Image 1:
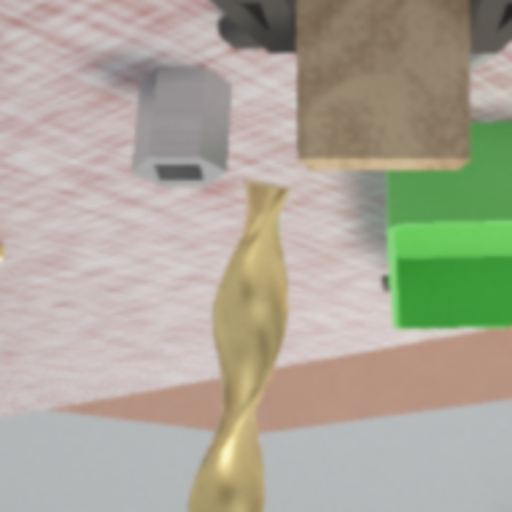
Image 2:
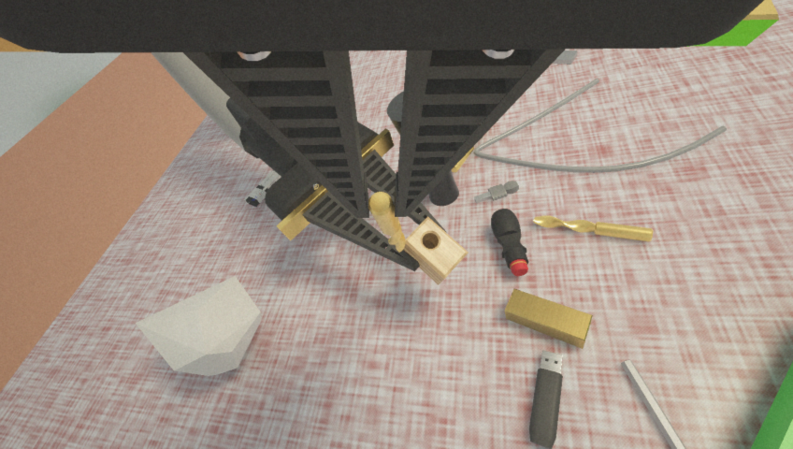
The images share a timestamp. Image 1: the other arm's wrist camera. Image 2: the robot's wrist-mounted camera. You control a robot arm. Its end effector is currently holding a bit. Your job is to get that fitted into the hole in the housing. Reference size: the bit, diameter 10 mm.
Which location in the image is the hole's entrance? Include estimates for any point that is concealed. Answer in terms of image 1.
[386, 160]
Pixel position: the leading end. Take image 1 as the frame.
[266, 183]
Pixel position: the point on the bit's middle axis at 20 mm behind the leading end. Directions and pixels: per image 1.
[247, 336]
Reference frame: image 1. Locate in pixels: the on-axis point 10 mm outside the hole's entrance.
[386, 229]
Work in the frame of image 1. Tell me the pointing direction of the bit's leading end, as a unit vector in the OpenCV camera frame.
[0.12, -0.99, 0.05]
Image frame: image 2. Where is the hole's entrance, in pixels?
[430, 240]
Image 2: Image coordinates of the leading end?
[398, 244]
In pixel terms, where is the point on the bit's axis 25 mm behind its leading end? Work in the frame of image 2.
[394, 234]
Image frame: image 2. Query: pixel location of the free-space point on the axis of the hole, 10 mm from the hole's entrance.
[432, 235]
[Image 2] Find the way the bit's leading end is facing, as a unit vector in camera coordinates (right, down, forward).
[0.10, 0.27, 0.96]
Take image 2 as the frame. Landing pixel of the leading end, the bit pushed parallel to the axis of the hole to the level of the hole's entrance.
[398, 244]
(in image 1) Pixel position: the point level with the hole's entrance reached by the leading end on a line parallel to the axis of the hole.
[266, 172]
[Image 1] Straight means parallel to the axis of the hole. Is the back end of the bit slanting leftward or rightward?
It slants leftward.
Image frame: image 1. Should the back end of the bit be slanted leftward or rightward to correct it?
It should be slanted rightward.
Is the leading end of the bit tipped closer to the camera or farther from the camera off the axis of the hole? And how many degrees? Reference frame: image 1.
3° farther
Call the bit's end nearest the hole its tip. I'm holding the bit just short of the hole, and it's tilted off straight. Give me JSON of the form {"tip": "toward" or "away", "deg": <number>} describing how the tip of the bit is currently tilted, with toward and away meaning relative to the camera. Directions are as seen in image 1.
{"tip": "away", "deg": 3}
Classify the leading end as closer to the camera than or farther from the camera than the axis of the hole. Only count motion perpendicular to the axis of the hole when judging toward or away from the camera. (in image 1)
closer
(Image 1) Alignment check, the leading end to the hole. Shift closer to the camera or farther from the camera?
farther
